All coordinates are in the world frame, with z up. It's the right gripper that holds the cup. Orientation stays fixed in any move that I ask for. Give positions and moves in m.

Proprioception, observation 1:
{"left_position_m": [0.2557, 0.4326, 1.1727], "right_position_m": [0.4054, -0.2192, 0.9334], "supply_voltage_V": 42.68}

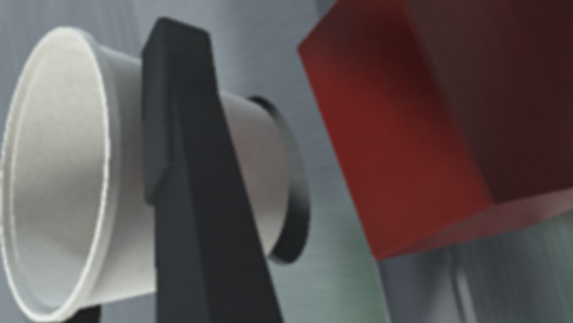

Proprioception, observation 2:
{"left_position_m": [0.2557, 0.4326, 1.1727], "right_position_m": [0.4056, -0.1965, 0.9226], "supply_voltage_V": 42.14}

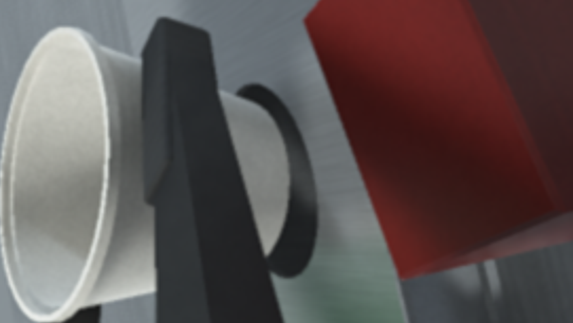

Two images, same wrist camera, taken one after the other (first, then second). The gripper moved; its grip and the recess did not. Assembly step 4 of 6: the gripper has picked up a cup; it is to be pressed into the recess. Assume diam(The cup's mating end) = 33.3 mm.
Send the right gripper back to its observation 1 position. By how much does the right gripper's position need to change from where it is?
[-0.0002, -0.0227, 0.0108]
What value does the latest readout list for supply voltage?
42.14 V
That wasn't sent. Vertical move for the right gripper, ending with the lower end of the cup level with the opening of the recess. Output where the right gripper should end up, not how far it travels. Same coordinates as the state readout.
[0.4056, -0.1965, 0.9162]
